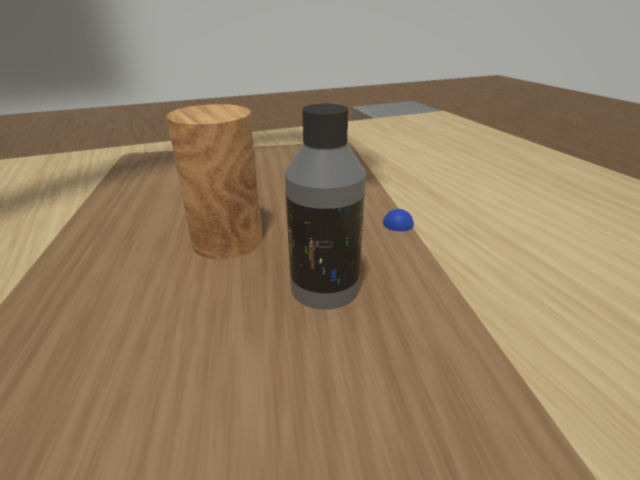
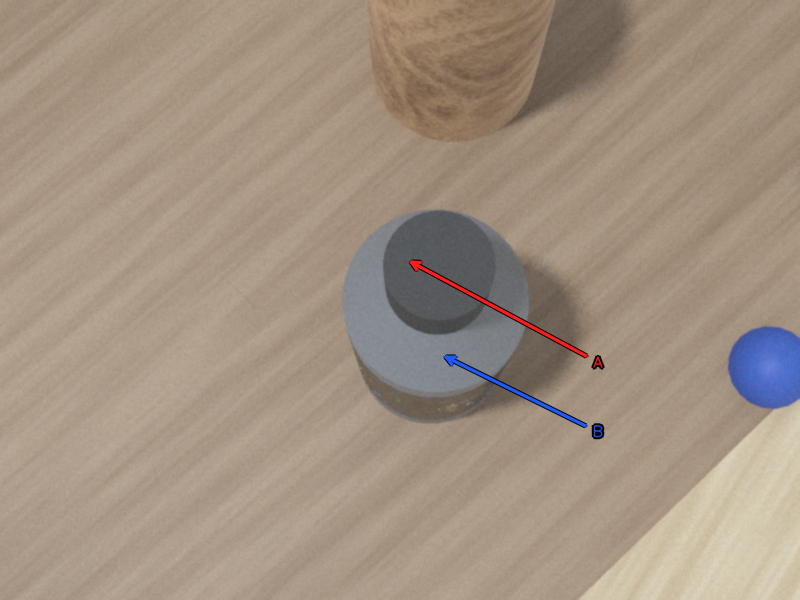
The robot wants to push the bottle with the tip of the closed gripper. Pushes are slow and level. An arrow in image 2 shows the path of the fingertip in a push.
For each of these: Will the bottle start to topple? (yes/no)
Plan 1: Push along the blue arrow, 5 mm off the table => no
